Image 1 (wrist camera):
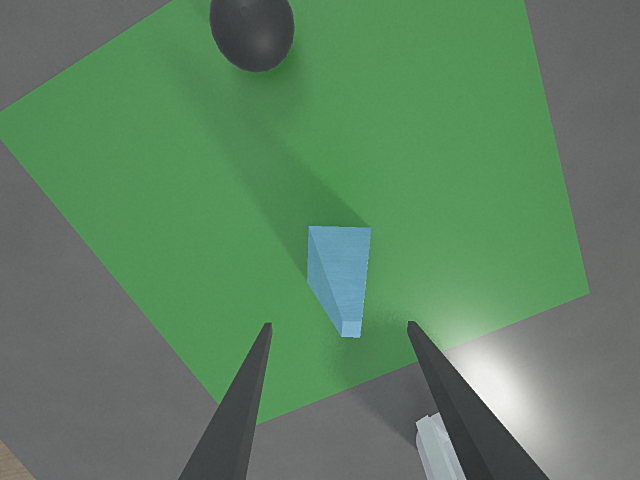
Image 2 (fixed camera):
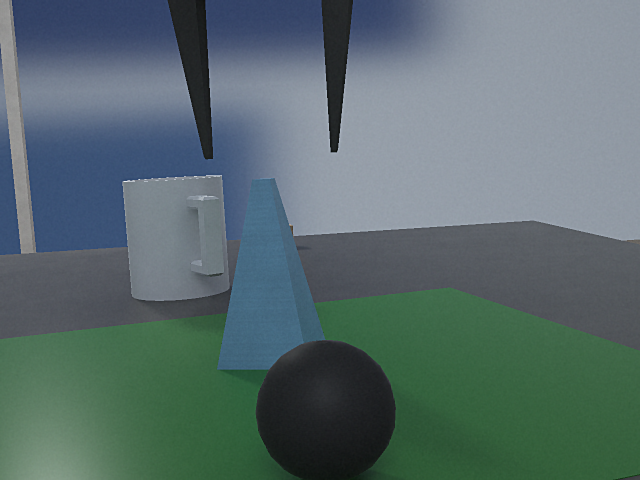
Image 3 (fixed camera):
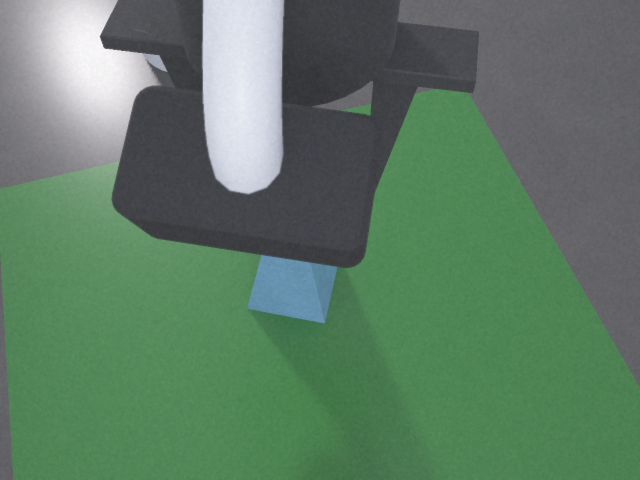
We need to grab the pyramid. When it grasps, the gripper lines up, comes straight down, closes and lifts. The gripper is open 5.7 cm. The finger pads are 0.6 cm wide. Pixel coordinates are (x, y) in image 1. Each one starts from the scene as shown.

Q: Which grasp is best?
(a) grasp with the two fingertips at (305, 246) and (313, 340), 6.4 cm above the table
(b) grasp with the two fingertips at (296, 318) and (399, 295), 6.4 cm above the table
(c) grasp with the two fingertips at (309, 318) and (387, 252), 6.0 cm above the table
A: (b)

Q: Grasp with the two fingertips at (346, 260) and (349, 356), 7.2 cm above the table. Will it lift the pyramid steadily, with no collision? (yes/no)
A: yes

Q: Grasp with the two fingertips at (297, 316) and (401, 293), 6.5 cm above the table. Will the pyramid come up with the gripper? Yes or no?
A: Yes

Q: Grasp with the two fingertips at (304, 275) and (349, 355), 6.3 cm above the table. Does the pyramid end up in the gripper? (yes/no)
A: no

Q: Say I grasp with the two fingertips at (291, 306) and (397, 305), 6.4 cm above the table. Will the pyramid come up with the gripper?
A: Yes

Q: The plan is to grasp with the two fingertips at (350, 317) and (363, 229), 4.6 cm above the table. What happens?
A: It's held firmly, and lifts cleanly.
